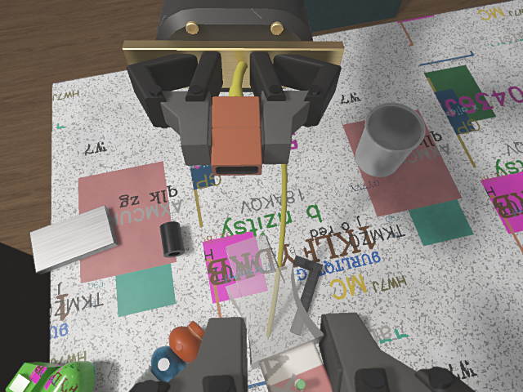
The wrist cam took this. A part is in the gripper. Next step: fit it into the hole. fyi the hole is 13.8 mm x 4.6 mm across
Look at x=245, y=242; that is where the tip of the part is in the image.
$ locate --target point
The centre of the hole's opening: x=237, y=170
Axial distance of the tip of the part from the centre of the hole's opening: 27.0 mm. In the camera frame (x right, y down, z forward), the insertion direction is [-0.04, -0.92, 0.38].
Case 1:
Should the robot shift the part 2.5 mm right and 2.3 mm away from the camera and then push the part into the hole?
Not yet. That move goes the wrong way. Swing the part's rear end 17° left and 10° away from the camera, pivoting on its tip. Move the part 2.5 mm left and 2.3 mm away from the camera. Then slide it straight in.
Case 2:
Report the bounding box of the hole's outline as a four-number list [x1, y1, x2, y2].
[217, 167, 256, 173]
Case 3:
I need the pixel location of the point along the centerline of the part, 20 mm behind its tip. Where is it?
x=267, y=301
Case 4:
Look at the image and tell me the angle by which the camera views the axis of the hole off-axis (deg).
63
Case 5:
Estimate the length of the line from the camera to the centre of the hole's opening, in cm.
12.7 cm
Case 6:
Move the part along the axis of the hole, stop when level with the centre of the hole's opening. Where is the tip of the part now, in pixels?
x=244, y=167
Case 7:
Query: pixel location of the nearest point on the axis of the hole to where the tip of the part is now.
x=238, y=244
